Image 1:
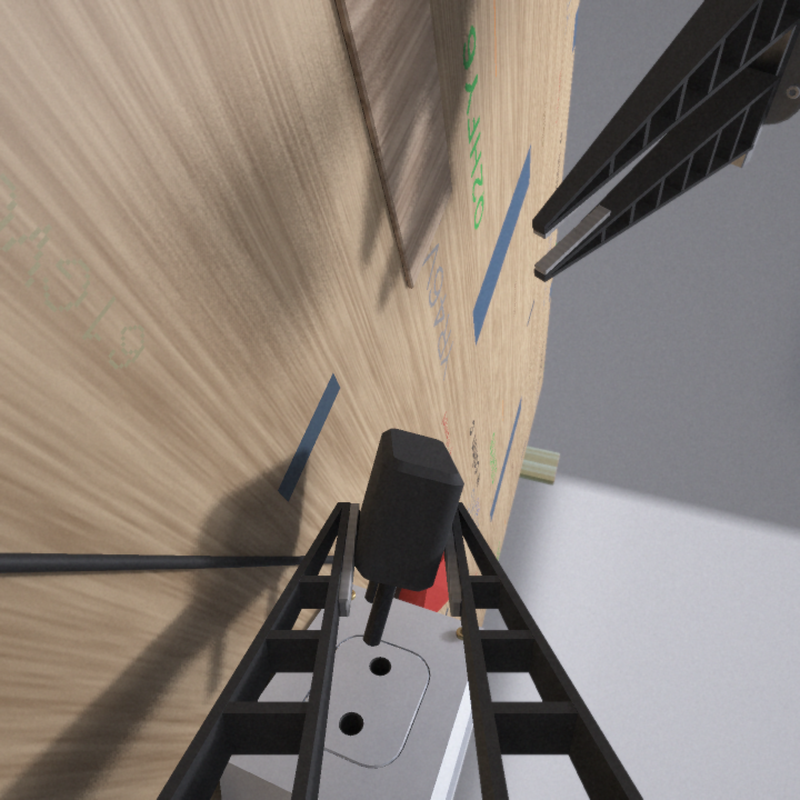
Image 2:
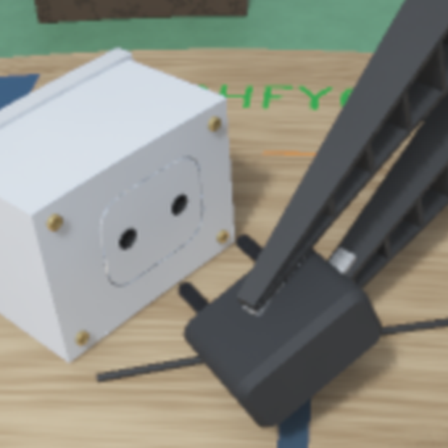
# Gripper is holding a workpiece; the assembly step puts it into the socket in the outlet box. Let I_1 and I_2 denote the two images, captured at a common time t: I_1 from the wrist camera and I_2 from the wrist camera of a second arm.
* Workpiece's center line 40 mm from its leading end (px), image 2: (298, 347)

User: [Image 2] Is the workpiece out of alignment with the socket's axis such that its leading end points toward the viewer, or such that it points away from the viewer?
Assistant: Away

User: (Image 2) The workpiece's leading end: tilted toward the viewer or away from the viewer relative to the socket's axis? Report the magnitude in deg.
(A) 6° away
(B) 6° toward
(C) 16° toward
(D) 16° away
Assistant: D
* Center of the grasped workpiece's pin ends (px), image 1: (371, 619)
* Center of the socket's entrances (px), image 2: (154, 221)
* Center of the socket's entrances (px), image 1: (366, 693)

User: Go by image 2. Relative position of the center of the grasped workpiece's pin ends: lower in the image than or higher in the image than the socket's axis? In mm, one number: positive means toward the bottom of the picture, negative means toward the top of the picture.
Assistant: 2.3

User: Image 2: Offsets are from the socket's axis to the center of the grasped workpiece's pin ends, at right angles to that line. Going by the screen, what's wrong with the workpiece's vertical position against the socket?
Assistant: It's low

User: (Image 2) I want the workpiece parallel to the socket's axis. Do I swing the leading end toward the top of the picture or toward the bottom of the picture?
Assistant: Down
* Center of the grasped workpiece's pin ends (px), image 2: (213, 264)
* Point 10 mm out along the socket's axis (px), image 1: (367, 666)
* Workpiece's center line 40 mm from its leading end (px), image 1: (413, 476)
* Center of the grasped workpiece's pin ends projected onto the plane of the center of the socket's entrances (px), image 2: (147, 227)
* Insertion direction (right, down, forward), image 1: [-0.06, 0.92, 0.39]

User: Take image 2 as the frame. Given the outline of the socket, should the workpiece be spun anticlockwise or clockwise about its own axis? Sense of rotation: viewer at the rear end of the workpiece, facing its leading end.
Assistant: Clockwise

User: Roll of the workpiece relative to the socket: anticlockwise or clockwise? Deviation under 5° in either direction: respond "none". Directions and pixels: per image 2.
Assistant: Anticlockwise
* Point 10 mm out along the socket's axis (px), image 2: (180, 235)
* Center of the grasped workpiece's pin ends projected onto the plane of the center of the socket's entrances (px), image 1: (368, 685)
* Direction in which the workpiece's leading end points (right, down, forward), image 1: [-0.27, 0.95, 0.15]

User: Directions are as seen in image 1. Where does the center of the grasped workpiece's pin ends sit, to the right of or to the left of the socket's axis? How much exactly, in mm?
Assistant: Right, 0.3 mm
